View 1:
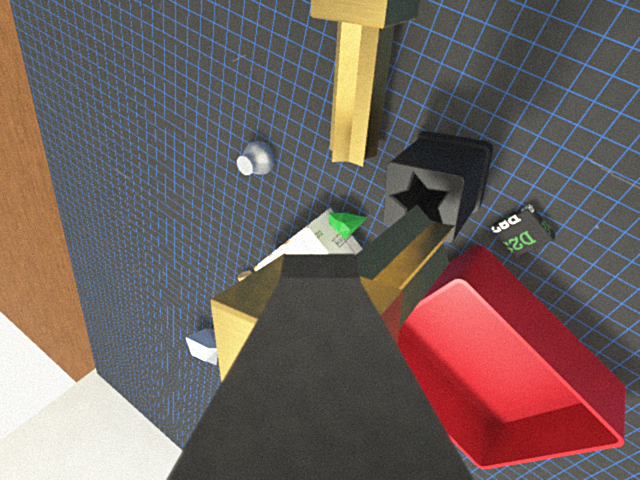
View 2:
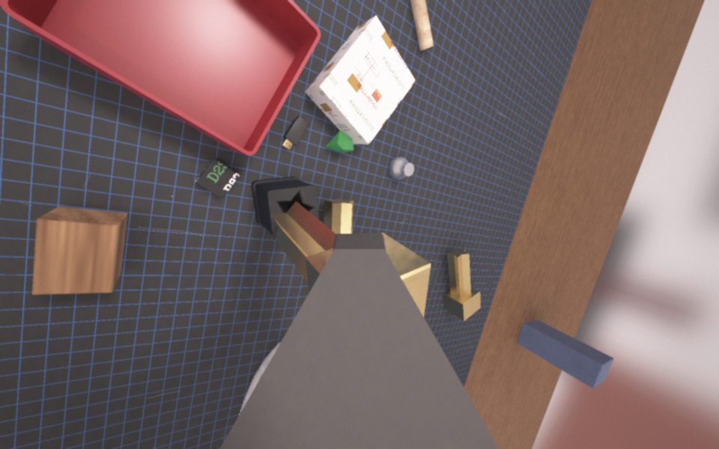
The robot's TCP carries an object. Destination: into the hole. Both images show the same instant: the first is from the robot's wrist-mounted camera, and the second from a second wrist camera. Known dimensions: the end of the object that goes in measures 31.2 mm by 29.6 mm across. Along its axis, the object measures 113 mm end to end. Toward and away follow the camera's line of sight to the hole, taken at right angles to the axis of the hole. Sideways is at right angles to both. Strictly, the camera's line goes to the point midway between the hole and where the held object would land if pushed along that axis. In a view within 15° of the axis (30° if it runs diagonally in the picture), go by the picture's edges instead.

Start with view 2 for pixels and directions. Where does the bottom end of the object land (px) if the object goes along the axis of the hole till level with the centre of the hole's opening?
[278, 213]
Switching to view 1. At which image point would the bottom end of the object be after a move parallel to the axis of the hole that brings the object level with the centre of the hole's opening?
[445, 210]
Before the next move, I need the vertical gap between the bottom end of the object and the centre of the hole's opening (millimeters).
30.6 mm
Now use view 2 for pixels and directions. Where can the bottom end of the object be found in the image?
[291, 223]
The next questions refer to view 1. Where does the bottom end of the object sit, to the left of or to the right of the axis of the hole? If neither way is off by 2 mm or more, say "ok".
Right
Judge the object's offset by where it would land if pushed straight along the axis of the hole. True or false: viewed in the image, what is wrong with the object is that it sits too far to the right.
True
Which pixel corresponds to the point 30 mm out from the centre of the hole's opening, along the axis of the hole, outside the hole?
[397, 228]
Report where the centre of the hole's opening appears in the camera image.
[419, 203]
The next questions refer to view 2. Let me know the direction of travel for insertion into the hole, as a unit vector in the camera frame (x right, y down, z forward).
[-0.54, -0.25, 0.81]
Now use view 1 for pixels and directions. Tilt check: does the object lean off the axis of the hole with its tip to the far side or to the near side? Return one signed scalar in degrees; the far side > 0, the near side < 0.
6
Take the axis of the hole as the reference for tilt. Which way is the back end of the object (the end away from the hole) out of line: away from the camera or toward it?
Toward it
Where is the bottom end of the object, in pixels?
[424, 237]
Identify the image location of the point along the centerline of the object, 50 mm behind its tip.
[377, 285]
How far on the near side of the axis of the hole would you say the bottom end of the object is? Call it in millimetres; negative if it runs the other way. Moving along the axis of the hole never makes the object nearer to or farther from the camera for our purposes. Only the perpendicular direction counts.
6.2
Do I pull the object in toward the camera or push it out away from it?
Push it out away from the camera, 6.2 mm.
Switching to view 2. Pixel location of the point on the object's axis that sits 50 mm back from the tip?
[322, 254]
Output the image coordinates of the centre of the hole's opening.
[295, 211]
